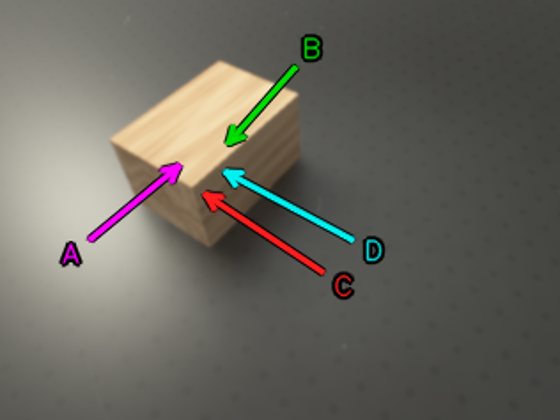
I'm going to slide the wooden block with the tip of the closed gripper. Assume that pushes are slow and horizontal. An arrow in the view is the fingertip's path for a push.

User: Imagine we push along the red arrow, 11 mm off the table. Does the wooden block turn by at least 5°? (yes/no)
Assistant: yes
